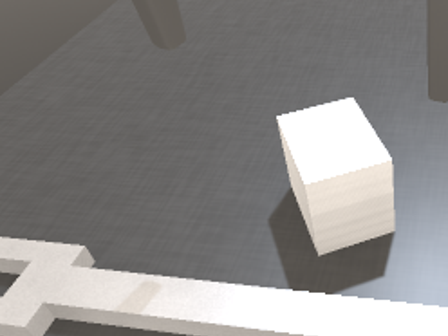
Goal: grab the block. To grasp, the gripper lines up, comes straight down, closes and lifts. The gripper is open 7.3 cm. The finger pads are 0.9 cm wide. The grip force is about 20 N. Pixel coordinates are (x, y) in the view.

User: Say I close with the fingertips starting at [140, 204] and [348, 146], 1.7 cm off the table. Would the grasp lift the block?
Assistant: No
